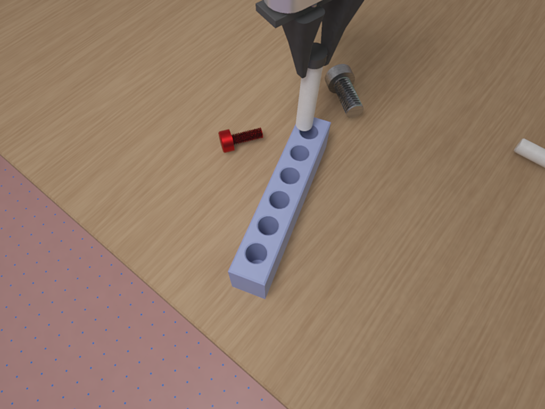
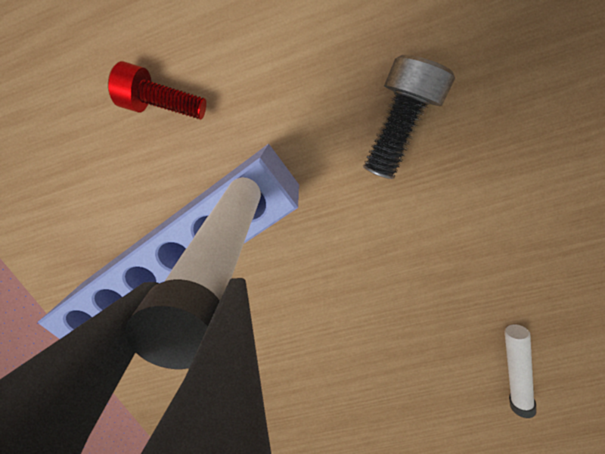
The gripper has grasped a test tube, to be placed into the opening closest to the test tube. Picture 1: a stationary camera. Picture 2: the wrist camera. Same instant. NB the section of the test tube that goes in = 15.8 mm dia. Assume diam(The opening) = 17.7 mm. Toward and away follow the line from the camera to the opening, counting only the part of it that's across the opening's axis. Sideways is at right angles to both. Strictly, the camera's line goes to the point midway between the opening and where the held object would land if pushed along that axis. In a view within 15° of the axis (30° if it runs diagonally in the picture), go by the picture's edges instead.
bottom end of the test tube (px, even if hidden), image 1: (303, 124)
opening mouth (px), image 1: (309, 131)
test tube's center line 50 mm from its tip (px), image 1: (309, 88)
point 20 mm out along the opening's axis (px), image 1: (310, 117)
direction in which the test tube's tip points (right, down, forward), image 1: [-0.03, 0.44, 0.90]
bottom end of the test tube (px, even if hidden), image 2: (244, 192)
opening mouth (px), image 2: (248, 204)
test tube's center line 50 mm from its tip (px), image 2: (217, 245)
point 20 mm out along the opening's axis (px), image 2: (241, 220)
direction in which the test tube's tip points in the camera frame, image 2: [0.01, -0.44, 0.90]
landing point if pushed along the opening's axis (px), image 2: (245, 190)
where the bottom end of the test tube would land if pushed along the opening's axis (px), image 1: (303, 126)
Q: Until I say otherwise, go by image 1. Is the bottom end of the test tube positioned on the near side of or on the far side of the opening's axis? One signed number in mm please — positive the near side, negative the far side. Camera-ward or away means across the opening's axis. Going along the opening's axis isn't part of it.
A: -4.8
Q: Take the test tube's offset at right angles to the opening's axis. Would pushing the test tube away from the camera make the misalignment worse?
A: Yes
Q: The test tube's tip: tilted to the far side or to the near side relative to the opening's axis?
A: far side
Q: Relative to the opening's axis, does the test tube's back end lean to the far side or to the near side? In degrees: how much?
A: near side, 2 degrees
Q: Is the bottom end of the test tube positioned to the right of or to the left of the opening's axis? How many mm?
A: left, 5.5 mm
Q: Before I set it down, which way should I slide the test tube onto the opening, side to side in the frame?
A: Right
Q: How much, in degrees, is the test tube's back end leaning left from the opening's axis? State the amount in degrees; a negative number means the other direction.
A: -1
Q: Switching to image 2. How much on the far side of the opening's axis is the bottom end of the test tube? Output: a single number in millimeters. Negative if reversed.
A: -5.8
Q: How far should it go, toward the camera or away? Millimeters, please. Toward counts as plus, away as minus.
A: -5.8 mm
